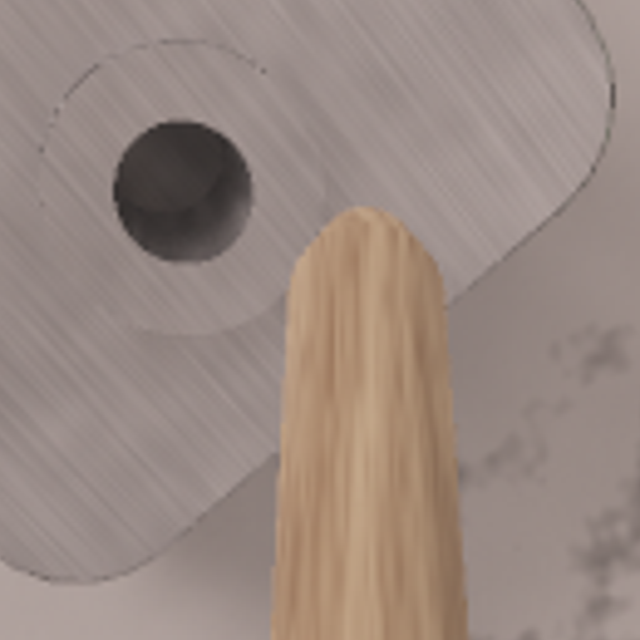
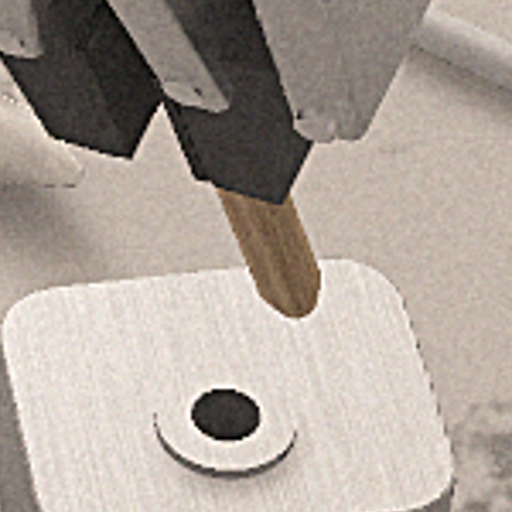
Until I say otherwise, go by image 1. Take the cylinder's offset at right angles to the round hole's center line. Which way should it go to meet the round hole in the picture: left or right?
Left
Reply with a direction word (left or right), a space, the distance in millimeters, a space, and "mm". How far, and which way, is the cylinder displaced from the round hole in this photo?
right 7.7 mm
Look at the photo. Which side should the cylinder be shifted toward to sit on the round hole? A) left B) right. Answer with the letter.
A
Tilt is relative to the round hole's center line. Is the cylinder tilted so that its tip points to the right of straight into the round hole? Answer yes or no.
yes
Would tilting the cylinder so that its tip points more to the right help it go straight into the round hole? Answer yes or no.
no
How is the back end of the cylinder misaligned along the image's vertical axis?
Tilted down
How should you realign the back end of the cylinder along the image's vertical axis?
Tilt it up
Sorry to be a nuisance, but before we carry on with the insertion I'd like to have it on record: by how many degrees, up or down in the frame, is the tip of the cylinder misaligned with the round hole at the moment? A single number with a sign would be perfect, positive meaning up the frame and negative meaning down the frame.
+17.1°
